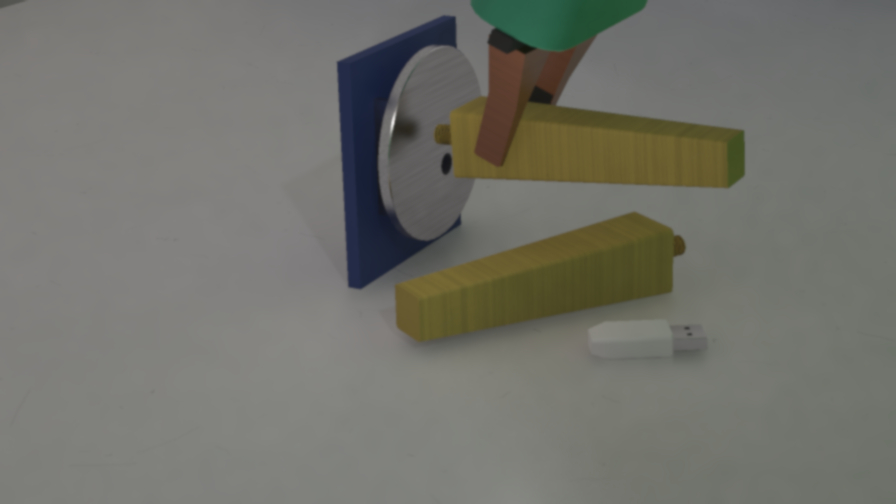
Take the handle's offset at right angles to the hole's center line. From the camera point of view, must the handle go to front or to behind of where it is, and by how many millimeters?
To behind, 20 mm
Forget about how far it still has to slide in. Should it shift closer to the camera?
No
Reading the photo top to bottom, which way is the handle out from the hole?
Toward the top
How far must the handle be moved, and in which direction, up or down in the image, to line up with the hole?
11 mm down
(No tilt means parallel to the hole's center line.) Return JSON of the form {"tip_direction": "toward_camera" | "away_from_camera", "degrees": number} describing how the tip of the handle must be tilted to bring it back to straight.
{"tip_direction": "toward_camera", "degrees": 2}
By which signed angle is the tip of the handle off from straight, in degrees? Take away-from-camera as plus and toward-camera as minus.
+2°
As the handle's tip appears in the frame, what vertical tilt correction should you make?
Tip tilted up
